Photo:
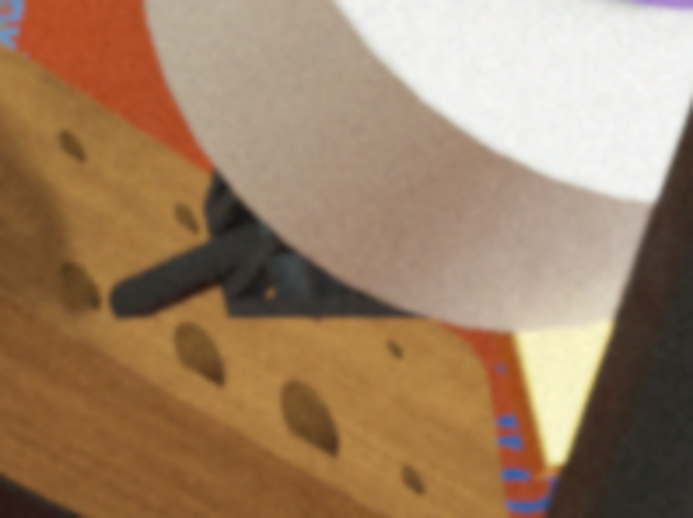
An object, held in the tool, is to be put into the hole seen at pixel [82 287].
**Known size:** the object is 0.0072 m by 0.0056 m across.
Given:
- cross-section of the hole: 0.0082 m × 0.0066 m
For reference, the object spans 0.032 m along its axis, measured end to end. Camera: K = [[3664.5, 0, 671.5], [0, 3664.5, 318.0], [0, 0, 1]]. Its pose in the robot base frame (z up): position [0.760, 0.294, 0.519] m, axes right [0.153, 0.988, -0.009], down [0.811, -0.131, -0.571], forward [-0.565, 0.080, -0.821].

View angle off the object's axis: 42°
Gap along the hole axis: 9.8 mm
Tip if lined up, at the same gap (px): (135, 256)
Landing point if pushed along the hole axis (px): (76, 335)
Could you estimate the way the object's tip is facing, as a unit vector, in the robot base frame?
[-0.25, -0.68, -0.68]
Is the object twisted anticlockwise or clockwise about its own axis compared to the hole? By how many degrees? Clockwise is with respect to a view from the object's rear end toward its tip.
Hard to tell from this view: probably between 3° anticlockwise and 34° anticlockwise. A closer look or another angle would help.
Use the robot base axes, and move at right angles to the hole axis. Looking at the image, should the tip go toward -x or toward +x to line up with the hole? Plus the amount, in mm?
9.3 mm -x
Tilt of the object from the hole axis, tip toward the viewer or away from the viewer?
Away
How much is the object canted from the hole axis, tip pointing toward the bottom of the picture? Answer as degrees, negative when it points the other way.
-4
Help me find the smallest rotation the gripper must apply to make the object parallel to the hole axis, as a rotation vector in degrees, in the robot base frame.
[-10, -8, 12]
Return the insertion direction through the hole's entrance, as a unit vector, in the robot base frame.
[0.00, -0.82, -0.57]
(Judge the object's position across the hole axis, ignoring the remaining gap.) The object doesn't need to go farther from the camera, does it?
Yes, it does.
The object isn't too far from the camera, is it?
No, it isn't.
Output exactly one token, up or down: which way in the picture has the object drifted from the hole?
down
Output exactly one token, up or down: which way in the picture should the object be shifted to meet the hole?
up
